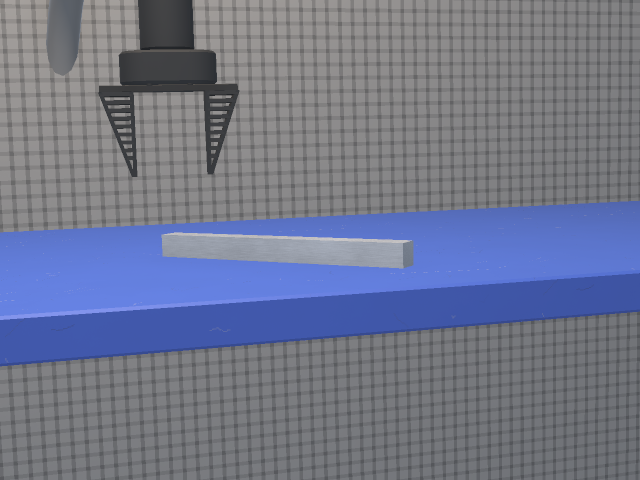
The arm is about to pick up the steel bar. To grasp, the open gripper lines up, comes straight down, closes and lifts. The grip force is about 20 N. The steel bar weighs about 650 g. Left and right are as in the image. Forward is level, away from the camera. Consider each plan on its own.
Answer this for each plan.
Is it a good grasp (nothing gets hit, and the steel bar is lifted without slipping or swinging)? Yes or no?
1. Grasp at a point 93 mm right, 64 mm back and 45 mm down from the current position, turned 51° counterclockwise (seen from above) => No
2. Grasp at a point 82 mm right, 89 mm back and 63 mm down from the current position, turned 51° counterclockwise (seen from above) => No
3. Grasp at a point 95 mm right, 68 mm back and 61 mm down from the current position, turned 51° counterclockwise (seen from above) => Yes
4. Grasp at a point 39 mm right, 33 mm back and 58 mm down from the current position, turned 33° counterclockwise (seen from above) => No
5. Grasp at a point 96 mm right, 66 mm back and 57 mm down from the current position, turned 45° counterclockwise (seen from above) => Yes
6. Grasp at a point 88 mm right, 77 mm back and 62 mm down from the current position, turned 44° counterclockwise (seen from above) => Yes
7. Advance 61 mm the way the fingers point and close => No
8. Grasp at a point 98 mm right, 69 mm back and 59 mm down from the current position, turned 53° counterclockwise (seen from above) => Yes
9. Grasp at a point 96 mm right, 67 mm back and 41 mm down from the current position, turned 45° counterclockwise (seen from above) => No
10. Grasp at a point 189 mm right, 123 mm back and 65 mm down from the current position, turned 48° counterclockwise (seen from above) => No
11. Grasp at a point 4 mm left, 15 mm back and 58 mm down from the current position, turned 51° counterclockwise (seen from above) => No
